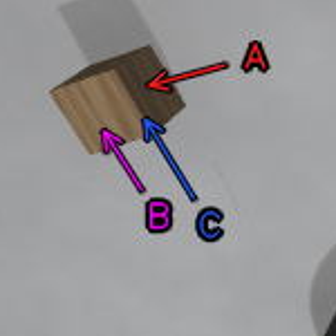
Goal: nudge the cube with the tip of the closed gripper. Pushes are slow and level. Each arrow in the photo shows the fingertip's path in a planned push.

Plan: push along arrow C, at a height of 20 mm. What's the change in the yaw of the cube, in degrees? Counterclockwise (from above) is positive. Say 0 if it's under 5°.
27
